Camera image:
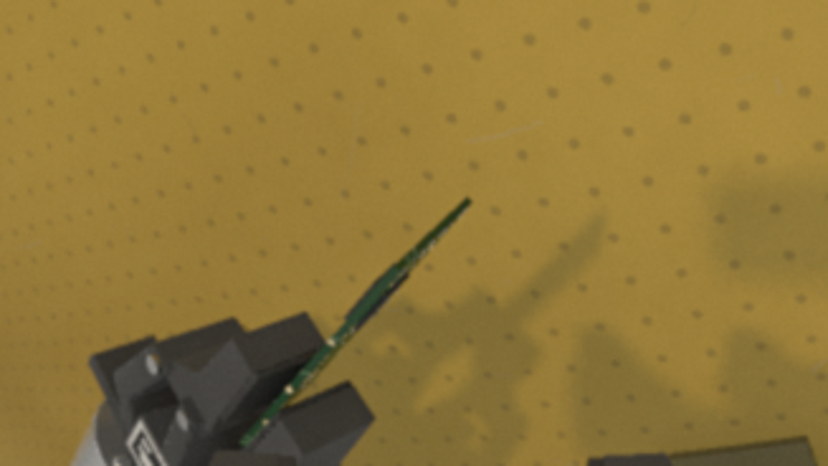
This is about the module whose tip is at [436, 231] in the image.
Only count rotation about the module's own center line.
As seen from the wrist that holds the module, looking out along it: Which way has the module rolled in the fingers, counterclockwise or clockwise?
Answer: Clockwise
